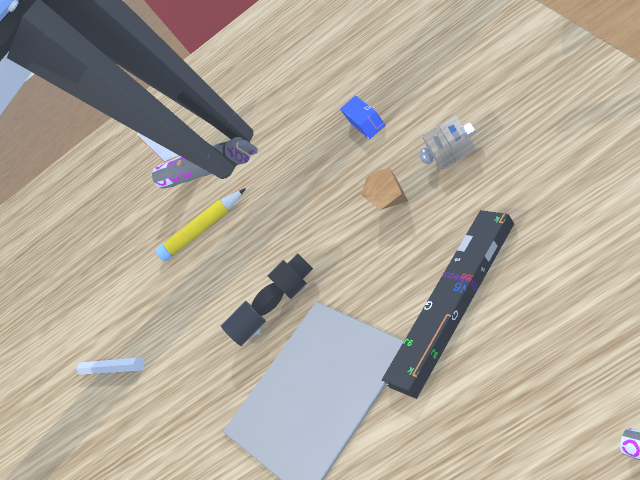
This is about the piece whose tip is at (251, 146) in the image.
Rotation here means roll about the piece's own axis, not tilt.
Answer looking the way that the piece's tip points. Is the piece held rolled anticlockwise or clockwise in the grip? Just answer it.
clockwise
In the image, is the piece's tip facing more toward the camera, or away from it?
toward
